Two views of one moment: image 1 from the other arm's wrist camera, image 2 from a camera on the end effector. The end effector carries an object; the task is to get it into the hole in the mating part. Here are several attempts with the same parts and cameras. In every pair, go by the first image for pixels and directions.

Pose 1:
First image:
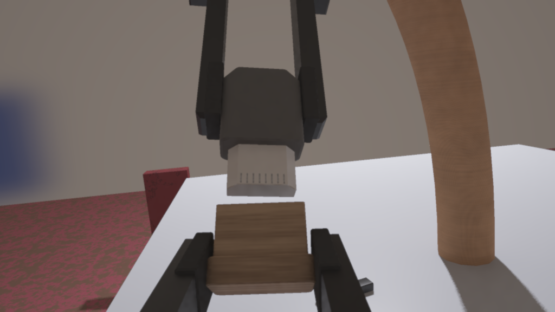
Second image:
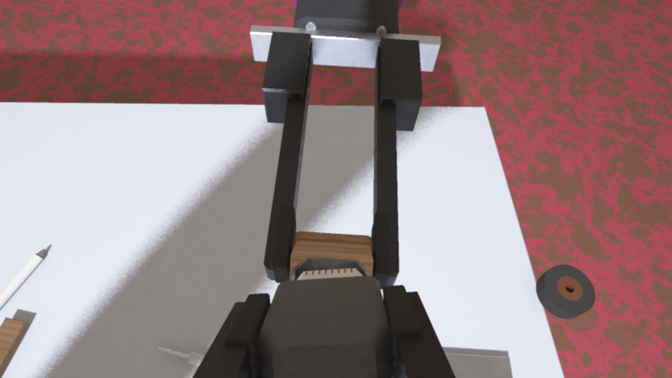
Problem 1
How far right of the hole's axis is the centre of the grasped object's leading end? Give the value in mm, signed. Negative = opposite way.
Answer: 0.0
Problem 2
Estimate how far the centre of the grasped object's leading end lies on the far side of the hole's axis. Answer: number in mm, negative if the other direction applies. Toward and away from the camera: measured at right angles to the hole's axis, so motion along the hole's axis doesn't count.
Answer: 0.1

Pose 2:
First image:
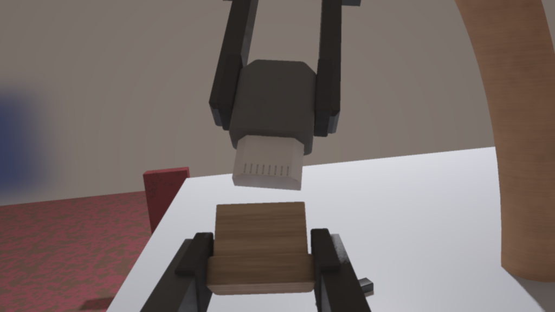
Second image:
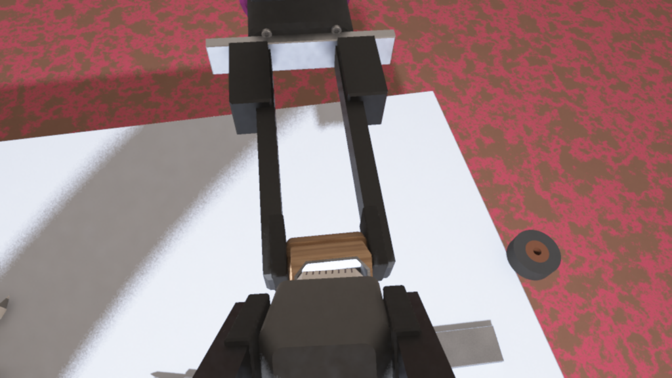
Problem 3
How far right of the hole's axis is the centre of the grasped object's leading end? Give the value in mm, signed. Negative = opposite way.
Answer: 1.6
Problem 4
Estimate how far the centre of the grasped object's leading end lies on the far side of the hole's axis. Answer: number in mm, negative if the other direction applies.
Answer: -1.1

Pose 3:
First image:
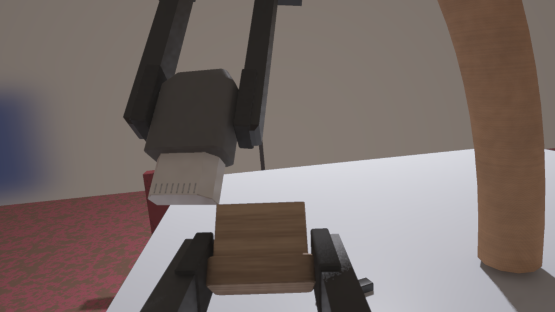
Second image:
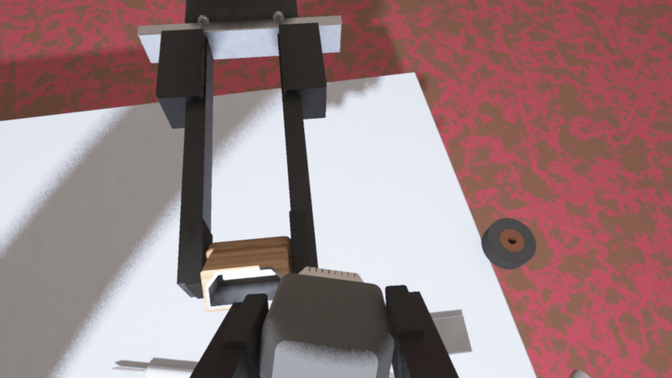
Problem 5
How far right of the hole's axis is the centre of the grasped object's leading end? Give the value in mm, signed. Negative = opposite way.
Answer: -26.3
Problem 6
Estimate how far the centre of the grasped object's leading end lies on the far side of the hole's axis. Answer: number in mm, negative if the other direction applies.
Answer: 4.6
